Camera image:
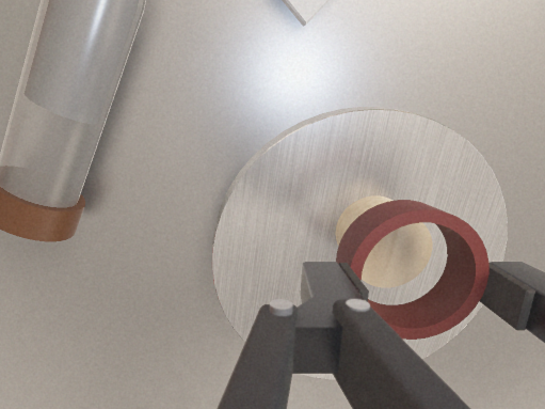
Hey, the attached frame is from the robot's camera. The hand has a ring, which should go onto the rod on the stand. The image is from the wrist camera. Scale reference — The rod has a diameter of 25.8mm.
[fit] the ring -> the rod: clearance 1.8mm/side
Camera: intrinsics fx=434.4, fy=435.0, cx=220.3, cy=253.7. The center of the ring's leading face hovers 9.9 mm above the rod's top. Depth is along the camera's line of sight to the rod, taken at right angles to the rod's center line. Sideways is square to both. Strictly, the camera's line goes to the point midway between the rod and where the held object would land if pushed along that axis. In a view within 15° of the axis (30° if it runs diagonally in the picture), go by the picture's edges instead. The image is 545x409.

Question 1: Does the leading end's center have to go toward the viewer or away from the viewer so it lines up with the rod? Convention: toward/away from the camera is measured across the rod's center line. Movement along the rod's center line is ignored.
away
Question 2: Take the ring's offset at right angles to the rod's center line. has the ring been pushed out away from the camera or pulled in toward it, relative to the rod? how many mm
pulled in toward the camera, 3.0 mm
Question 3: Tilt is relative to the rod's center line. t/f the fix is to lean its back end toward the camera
false
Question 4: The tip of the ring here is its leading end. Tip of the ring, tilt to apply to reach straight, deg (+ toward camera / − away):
6°
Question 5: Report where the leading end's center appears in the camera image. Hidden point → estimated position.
[396, 259]
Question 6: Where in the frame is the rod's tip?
[391, 252]
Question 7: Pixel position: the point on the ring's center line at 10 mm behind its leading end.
[409, 269]
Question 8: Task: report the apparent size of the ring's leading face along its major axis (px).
126
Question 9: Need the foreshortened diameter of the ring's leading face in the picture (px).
112
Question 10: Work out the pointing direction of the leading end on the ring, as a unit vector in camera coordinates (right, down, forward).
[0.04, -0.28, 0.96]
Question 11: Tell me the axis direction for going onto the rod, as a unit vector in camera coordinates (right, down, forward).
[0.00, -0.39, 0.92]
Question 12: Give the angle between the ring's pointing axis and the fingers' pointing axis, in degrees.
4
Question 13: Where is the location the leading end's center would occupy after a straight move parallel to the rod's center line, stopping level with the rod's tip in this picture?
[385, 247]
